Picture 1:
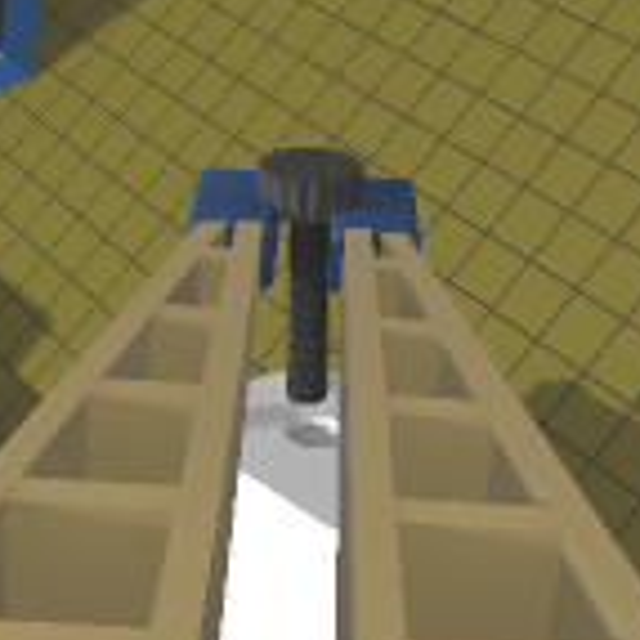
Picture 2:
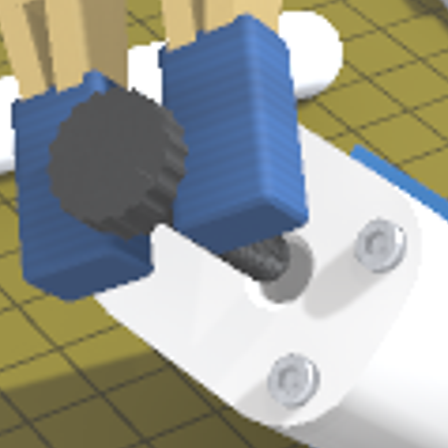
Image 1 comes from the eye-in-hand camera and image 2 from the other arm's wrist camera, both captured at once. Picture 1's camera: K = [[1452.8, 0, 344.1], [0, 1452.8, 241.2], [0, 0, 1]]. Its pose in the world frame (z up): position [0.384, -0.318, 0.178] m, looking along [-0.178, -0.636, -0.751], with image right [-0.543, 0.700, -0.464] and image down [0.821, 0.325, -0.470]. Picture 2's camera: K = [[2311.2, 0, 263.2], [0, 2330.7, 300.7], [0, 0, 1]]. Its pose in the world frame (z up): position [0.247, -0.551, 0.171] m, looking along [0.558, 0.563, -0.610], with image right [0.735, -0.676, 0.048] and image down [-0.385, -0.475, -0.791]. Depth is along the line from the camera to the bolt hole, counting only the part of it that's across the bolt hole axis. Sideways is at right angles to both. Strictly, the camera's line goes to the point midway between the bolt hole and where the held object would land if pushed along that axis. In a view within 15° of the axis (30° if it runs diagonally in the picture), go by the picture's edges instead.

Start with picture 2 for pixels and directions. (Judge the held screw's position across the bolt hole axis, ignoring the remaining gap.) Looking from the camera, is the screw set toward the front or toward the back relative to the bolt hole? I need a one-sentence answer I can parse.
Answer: It is set toward the front.
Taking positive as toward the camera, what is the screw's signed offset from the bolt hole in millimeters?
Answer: +1.4 mm
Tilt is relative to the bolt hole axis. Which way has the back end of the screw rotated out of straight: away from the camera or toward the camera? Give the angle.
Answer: Toward the camera, 2°
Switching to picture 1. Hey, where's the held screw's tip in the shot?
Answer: [306, 396]
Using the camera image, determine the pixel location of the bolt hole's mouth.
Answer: [315, 431]
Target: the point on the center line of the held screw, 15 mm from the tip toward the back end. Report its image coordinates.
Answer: [309, 282]
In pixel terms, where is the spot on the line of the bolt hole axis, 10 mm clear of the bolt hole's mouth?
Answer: [320, 358]
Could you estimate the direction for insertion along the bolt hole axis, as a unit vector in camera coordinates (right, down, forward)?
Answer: [-0.07, 0.92, 0.39]
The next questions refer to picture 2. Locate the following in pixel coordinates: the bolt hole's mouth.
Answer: [278, 270]
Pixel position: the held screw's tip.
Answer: [268, 259]
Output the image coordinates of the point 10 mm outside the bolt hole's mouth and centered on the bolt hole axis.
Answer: [225, 239]
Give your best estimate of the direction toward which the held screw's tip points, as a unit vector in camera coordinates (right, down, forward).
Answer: [0.46, 0.28, 0.84]
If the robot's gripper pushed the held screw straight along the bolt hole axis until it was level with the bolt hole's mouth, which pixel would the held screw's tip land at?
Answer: [291, 272]
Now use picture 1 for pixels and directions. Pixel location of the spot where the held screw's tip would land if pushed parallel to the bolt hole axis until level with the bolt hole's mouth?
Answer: [304, 428]
